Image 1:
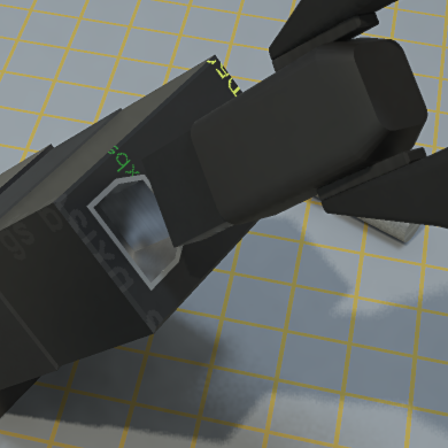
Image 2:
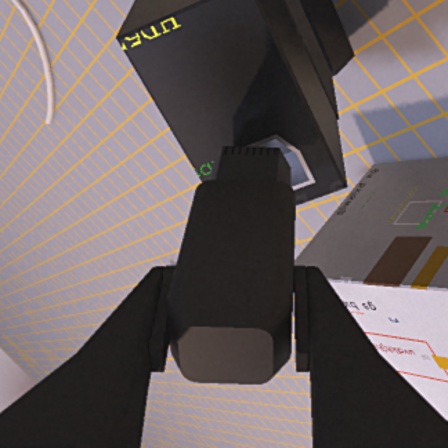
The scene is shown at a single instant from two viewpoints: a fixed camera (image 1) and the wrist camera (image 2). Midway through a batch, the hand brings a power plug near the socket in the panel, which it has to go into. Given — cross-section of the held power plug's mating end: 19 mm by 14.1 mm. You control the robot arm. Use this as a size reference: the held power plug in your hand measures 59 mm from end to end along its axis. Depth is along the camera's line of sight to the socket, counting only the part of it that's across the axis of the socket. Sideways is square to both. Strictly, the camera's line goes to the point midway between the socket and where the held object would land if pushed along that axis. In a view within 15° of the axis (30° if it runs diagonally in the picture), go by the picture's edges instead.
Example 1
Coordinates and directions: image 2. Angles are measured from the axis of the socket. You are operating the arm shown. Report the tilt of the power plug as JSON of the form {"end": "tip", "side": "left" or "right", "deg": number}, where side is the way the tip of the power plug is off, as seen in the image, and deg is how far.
{"end": "tip", "side": "right", "deg": 2}
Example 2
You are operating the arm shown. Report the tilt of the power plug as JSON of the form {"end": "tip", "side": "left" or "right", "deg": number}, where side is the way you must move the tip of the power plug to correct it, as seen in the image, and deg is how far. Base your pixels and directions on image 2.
{"end": "tip", "side": "left", "deg": 2}
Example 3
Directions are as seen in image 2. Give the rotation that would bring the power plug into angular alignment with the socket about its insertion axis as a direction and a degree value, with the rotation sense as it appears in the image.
anticlockwise 24 deg
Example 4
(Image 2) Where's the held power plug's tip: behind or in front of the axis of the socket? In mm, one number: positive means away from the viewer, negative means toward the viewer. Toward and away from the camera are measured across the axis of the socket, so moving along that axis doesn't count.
-5.2
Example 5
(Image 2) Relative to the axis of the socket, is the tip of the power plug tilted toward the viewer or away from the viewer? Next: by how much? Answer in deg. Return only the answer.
Away, 1°
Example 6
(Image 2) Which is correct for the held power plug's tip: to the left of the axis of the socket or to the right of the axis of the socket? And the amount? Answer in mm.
Left, 2.7 mm
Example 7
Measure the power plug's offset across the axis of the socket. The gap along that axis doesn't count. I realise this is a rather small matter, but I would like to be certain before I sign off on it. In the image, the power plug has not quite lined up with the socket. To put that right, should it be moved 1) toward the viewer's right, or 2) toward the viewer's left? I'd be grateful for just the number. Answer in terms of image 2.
1
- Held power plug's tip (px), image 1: [182, 197]
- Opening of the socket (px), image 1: [142, 225]
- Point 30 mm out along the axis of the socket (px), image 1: [233, 183]
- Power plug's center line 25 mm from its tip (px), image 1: [261, 154]
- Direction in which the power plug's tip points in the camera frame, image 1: [-0.53, 0.30, 0.79]
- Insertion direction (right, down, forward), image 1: [-0.53, 0.26, 0.81]
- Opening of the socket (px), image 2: [262, 171]
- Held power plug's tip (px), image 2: [251, 171]
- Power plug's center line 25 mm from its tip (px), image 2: [243, 234]
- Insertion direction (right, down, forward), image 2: [0.00, -0.51, 0.86]
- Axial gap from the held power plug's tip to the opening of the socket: 8.5 mm
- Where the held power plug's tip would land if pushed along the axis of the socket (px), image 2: [252, 153]
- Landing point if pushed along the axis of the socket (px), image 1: [158, 209]
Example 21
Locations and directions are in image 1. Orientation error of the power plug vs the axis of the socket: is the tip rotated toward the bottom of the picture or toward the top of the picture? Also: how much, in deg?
Down, 2°
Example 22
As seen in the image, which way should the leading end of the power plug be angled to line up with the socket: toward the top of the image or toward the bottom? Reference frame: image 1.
top
